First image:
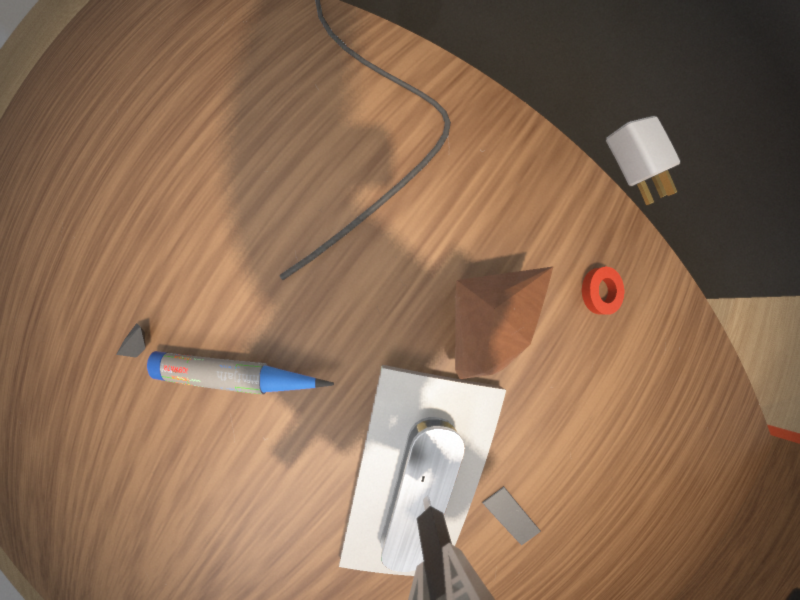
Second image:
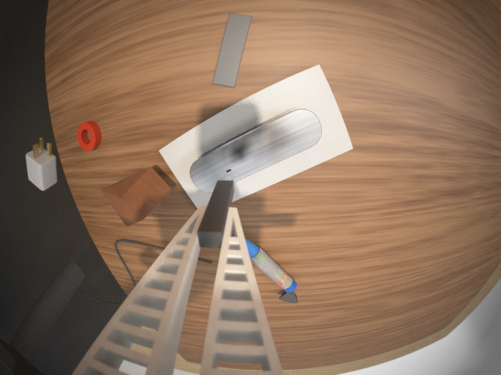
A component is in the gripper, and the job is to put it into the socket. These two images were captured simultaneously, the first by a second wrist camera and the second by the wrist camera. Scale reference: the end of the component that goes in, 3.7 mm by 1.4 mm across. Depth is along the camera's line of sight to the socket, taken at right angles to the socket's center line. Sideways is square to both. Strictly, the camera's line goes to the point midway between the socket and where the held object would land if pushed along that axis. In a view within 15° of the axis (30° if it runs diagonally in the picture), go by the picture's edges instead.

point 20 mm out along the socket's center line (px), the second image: (223, 182)
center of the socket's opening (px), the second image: (228, 170)
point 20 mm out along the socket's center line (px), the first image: (428, 499)
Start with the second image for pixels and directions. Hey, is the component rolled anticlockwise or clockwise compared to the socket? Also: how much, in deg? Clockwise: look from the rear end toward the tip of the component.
Unclear from this view: probably between 60.0° clockwise and 21.0° clockwise. A closer look or another angle would help.
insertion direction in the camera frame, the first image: [-0.06, 0.02, 1.00]
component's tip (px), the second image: (228, 177)
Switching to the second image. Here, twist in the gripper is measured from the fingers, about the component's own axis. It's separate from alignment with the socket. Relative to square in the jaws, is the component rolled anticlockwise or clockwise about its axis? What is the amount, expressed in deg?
Hard to tell from this view: probably between 2.0° clockwise and 37.0° anticlockwise. I'd look again from closer, or from another side.
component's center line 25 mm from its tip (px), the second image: (223, 194)
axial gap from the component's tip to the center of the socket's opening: 14.5 mm
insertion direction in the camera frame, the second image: [0.08, -0.44, 0.90]
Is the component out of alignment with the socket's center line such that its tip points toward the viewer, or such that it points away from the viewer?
away
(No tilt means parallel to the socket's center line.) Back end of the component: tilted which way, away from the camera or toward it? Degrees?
Toward the camera, 2.3°
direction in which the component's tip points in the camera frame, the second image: [0.03, -0.42, 0.91]
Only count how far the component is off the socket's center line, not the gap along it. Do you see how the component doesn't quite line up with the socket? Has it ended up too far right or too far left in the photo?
It's ended up too far right.
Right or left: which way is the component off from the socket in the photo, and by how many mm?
Right, 1.6 mm
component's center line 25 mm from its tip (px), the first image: (433, 531)
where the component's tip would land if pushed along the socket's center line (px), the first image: (421, 483)
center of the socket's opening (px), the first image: (423, 479)
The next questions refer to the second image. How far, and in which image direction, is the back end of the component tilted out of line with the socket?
2.1° to the right
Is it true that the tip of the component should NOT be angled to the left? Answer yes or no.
yes
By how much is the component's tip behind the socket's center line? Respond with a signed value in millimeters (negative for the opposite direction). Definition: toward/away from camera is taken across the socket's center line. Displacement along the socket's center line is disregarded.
-2.1
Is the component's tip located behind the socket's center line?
no
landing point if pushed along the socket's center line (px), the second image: (231, 169)
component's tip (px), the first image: (425, 497)
